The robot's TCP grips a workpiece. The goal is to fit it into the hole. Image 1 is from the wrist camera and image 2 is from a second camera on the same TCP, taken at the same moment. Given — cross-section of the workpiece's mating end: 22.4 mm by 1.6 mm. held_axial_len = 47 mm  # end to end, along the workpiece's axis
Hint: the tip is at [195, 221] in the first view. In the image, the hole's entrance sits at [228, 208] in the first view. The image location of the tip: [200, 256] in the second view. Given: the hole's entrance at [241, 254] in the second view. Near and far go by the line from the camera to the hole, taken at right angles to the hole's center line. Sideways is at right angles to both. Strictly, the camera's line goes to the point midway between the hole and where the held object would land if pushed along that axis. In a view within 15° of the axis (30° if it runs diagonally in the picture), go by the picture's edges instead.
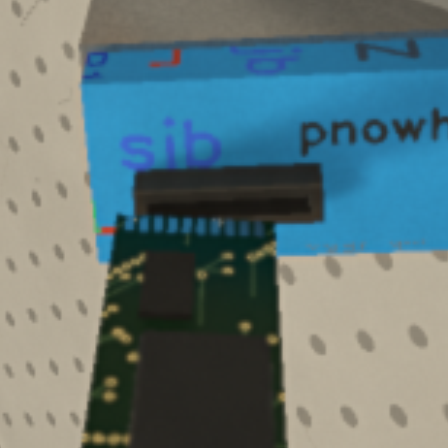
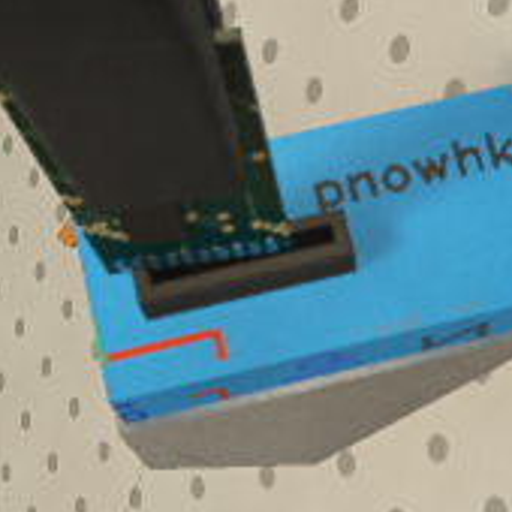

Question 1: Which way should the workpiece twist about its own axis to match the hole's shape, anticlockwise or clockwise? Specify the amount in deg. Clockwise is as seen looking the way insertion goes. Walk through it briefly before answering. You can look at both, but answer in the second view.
Across its tip, its midline runs from [108, 269] to [292, 244]
Matched to the hole, that would run from [109, 278] to [290, 235]
So it's rolled about 6° clockwise
Final answer: anticlockwise, 6°
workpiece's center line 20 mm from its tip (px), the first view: [191, 311]
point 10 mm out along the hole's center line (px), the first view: [228, 249]
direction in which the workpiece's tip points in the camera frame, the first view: [0.01, -0.34, 0.94]
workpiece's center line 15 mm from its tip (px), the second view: [178, 205]
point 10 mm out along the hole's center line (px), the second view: [229, 222]
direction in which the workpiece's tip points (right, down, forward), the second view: [0.00, 0.26, 0.97]
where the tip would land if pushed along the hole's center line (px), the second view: [204, 265]
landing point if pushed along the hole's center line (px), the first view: [196, 211]
